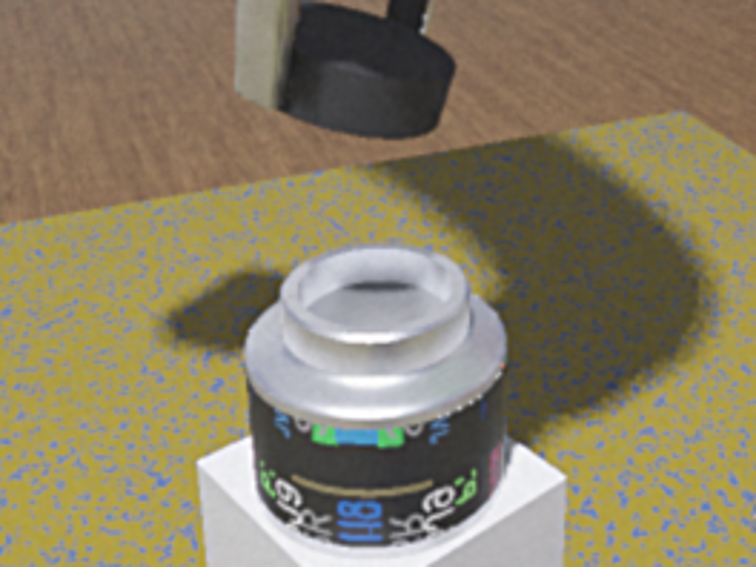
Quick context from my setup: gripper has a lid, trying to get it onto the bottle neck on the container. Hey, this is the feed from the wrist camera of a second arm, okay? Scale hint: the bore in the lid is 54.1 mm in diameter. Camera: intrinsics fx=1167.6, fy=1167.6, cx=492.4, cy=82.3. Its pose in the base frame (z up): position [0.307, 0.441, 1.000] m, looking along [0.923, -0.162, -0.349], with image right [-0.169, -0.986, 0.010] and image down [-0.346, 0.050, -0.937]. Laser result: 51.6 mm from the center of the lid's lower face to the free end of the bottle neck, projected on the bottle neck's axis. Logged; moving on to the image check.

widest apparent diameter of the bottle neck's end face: 181 px
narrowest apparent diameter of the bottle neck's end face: 92 px

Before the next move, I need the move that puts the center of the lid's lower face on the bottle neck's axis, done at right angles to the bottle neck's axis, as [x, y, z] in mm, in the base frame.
[-17.5, -7.1, 0.0]
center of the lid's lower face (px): (340, 93)

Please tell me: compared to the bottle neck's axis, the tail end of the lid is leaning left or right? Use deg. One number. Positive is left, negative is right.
-17

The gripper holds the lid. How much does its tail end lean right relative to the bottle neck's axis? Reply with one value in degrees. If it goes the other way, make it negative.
17

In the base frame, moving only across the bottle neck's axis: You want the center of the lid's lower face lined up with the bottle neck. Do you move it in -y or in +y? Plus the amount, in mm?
-y, 7 mm

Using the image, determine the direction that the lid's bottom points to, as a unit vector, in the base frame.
[0.01, 0.29, -0.96]
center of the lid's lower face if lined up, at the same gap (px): (370, 115)
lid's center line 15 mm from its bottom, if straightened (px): (338, 42)
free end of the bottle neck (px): (375, 285)
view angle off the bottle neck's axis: 60°
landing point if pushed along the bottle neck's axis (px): (346, 257)

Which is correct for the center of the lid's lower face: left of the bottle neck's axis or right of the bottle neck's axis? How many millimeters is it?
left, 8 mm
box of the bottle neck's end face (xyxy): [284, 242, 465, 335]
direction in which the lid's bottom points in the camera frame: [-0.29, 0.91, 0.30]

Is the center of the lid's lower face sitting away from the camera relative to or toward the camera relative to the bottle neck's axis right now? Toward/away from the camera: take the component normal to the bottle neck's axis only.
away
